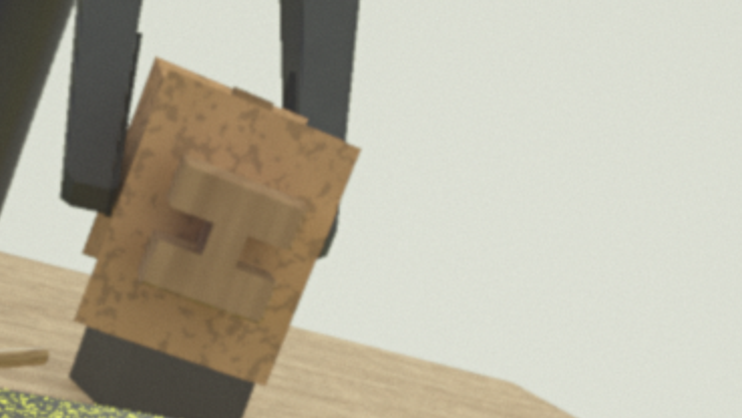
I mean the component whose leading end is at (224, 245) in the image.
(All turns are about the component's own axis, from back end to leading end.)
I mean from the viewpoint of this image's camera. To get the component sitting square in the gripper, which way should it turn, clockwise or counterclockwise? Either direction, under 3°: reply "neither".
counterclockwise
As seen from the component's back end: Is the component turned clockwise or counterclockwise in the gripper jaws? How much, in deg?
8.5° counterclockwise
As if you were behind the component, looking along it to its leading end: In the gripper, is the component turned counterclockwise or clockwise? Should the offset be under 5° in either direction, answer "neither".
counterclockwise
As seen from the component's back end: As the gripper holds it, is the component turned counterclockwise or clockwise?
counterclockwise
